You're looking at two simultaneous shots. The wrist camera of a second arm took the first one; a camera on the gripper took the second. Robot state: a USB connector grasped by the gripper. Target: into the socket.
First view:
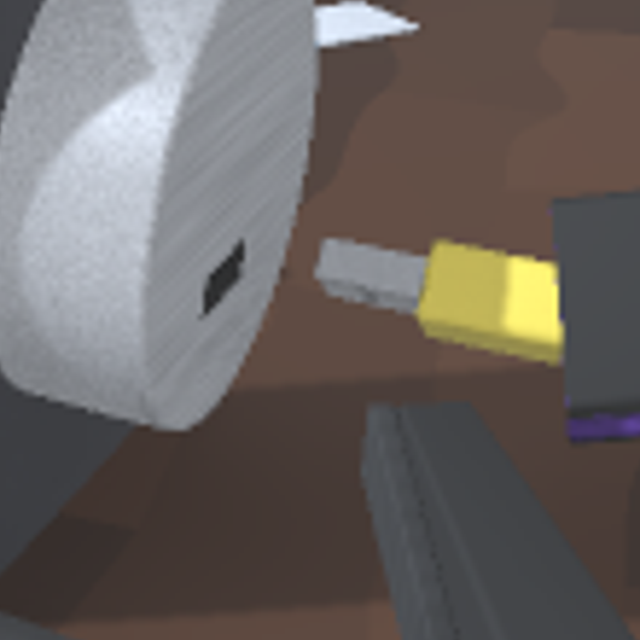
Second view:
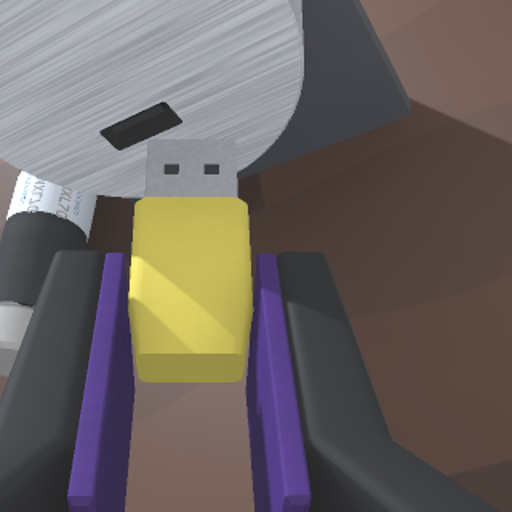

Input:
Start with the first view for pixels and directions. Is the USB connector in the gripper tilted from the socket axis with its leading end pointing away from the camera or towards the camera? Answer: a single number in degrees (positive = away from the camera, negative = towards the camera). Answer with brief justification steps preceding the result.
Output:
If it were straight, the USB connector would be seen about 77° from end-on
It's seen about 80° from end-on
Its tail end leans 80 - 77 = 3° away from the camera, so its leading end points towards the camera
So: -3
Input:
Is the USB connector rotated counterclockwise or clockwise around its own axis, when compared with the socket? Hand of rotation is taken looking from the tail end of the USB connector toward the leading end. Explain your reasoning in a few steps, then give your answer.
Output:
Across its leading end, its midline runs from (321, 285) to (330, 247)
Matched to the socket, that would run from (323, 284) to (328, 248)
So it's rolled about 34° clockwise
So: clockwise
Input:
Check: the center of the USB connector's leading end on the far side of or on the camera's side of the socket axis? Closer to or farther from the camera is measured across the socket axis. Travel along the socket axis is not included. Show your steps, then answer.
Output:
The first view: leading end at (325, 266), socket at (224, 278)
The second view: leading end at (191, 149), socket at (140, 127)
Let g be the gap along the axis, d the offset away from the first view's camera, and s the offset downward in the first view
s ≈ -3.9 mm
In the first view it looks 10.8 mm out along the axis: 0.96 g + 0.27 d = 10.8
In the second view it looks 7.4 mm across the axis (right is positive): 0.96 d + 0.3 s = 7.4
Solving: g = 8.7 mm, d = 8.9 mm
So: far side
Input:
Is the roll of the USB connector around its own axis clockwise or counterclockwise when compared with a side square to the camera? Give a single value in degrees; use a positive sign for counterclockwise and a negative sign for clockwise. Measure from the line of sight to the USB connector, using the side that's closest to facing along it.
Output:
-10
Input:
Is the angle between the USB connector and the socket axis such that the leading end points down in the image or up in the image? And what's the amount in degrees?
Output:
down, 1°
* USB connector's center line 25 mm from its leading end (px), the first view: (542, 312)
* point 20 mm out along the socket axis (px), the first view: (398, 320)
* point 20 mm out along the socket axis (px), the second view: (127, 234)
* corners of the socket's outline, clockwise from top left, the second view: (97, 131), (164, 100), (184, 122), (118, 151)
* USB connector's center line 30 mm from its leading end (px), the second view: (190, 340)
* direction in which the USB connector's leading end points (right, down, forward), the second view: [-0.01, -0.84, 0.54]
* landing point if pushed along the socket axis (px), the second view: (194, 104)
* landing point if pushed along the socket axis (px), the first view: (253, 249)
